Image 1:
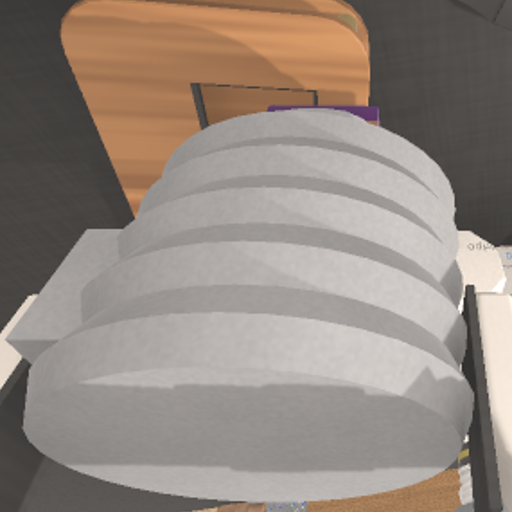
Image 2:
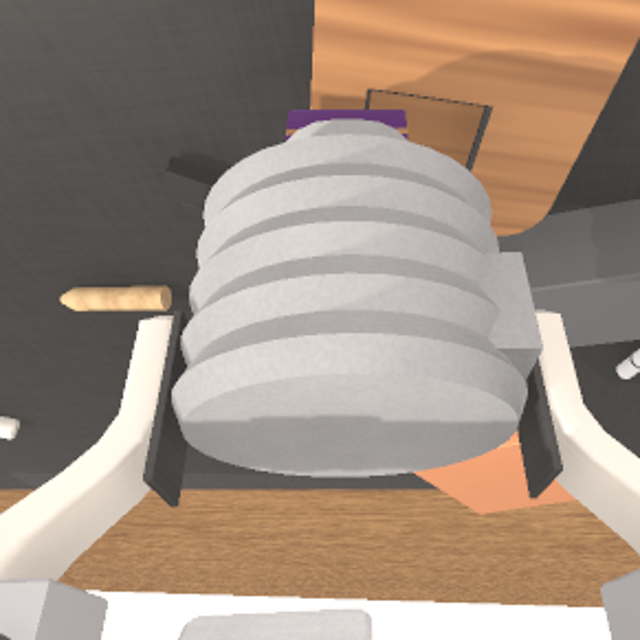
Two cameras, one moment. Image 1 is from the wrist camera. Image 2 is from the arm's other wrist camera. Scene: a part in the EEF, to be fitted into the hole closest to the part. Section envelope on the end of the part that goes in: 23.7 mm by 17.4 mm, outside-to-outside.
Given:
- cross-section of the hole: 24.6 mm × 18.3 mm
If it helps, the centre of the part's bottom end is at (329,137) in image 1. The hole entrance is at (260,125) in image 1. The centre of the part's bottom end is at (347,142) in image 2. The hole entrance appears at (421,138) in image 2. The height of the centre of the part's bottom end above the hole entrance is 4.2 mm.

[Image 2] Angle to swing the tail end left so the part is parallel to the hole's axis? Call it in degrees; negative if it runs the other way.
5

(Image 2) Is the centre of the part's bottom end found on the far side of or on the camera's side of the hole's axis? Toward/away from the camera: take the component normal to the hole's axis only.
Camera's side

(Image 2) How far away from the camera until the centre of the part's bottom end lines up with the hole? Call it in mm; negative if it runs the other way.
0.9

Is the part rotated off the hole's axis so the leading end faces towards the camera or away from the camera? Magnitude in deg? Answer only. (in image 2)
2° towards

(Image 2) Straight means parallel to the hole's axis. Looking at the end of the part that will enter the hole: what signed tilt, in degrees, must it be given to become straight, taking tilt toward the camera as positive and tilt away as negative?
-2°

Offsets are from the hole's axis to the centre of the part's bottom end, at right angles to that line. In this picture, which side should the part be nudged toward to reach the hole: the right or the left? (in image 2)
It should be nudged toward the right.

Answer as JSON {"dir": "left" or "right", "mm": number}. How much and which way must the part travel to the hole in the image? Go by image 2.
{"dir": "right", "mm": 16.0}

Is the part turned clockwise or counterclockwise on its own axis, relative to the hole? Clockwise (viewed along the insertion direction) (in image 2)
Counterclockwise

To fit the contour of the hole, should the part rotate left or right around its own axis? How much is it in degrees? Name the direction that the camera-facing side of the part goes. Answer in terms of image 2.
6° right
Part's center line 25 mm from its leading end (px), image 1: (311,210)
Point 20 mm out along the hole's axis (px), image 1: (245,182)
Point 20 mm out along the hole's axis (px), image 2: (420,200)
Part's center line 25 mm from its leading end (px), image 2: (348,228)
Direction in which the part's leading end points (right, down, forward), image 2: [-0.03, -0.85, 0.53]
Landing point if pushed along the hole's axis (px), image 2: (349,131)
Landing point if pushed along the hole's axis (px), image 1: (330,126)
